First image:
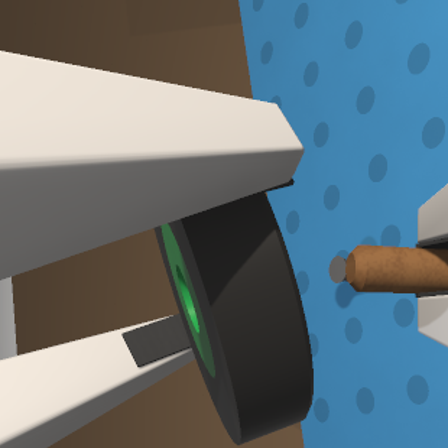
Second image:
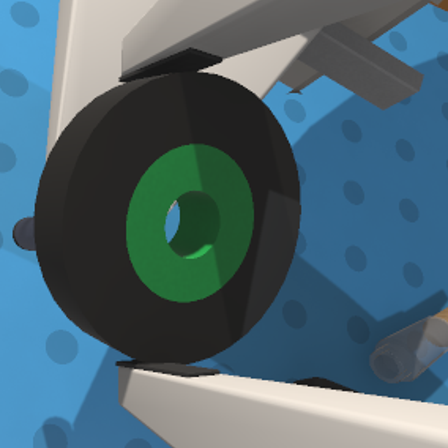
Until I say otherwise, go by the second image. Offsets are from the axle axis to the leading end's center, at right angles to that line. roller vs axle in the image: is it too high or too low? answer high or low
high
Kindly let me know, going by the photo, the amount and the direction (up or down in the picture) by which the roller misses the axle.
Up, 2.0 mm
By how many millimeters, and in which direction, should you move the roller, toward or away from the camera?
4.3 mm toward the camera
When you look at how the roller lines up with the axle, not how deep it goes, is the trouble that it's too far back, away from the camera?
Yes
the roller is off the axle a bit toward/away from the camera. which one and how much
away, 4.3 mm
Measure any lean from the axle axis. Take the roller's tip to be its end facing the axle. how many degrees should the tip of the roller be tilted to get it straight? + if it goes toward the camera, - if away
-16°
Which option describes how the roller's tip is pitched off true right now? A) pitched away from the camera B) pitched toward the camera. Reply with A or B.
B
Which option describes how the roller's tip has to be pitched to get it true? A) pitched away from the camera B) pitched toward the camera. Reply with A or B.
A
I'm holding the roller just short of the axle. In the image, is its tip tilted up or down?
Up
